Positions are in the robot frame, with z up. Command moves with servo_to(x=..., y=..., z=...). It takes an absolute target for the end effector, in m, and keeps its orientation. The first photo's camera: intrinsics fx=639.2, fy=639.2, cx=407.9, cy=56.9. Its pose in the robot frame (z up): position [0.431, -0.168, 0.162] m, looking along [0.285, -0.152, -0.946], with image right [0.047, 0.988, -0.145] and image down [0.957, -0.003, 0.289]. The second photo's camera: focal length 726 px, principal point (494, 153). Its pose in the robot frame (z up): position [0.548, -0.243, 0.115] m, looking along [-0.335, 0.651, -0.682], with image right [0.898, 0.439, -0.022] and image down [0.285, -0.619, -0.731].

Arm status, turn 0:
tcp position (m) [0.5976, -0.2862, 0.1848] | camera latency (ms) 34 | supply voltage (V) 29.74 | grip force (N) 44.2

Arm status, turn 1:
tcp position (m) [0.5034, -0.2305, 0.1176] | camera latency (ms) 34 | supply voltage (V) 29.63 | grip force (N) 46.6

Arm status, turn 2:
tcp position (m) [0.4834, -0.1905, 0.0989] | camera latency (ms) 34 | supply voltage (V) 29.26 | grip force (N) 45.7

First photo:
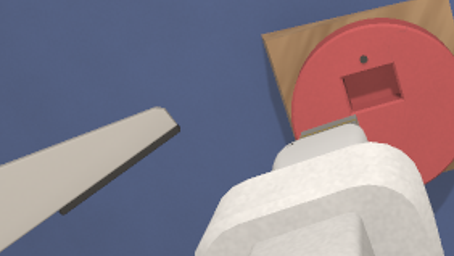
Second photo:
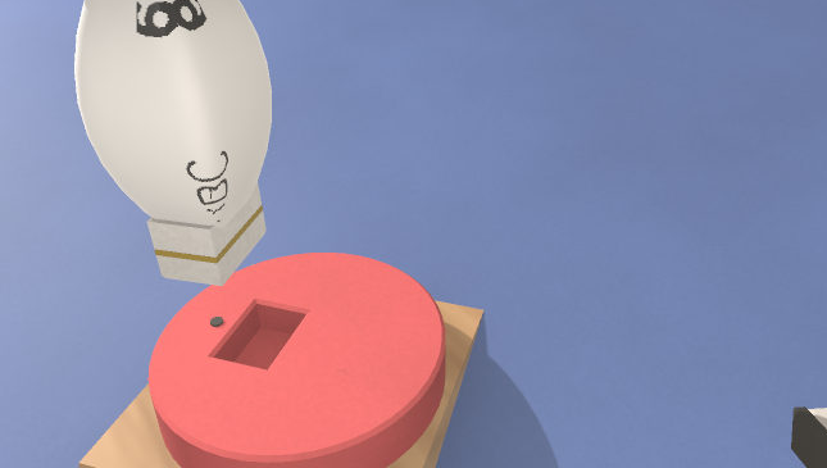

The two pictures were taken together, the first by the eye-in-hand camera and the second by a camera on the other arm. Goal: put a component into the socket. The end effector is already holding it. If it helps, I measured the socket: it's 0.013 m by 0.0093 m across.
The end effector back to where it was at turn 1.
servo_to(x=0.5034, y=-0.2305, z=0.1176)
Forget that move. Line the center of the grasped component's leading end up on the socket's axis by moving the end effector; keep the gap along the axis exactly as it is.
servo_to(x=0.4795, y=-0.1817, z=0.0966)
